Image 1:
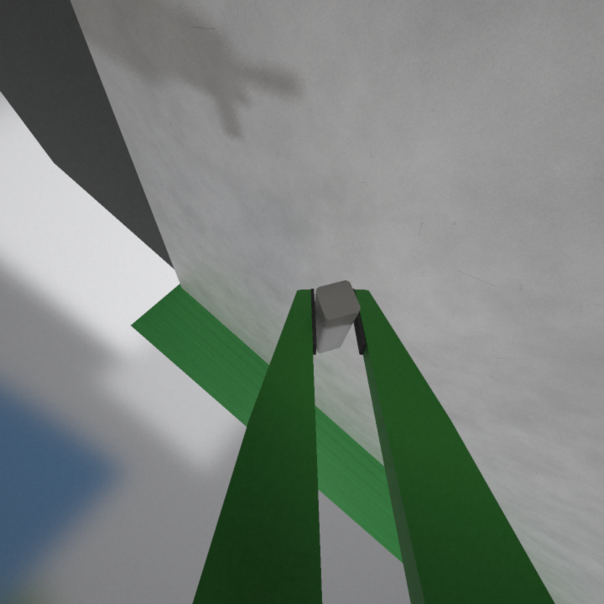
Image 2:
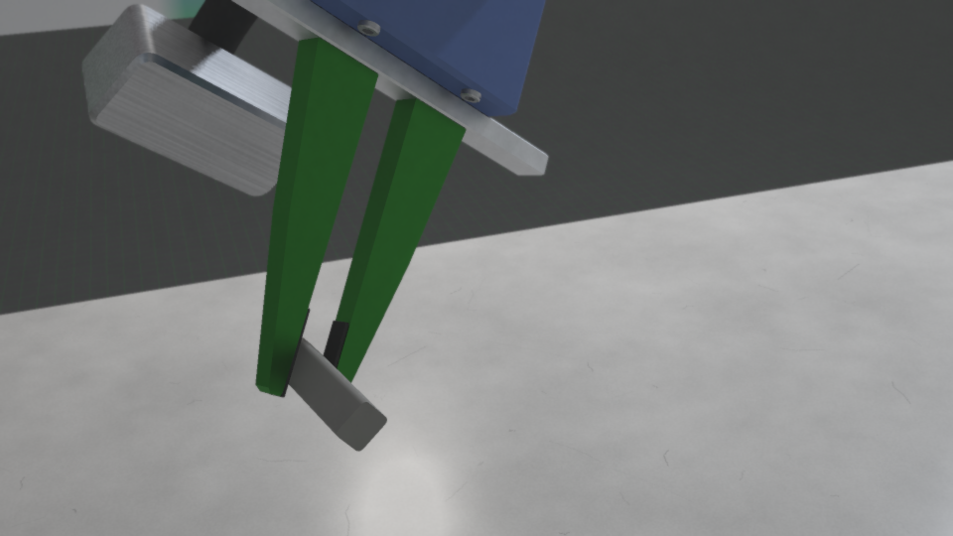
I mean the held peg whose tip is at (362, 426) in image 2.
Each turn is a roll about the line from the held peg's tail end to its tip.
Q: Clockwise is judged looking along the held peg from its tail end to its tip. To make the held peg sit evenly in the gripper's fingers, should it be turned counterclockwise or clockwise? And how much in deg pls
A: 16° clockwise
